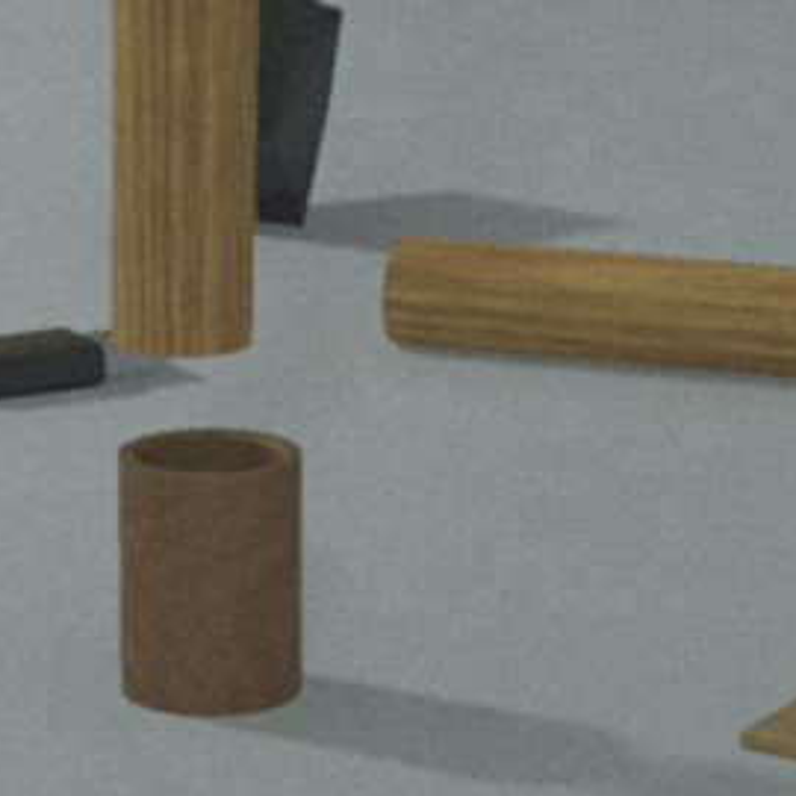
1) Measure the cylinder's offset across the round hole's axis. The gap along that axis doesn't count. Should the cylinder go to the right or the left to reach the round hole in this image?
The right
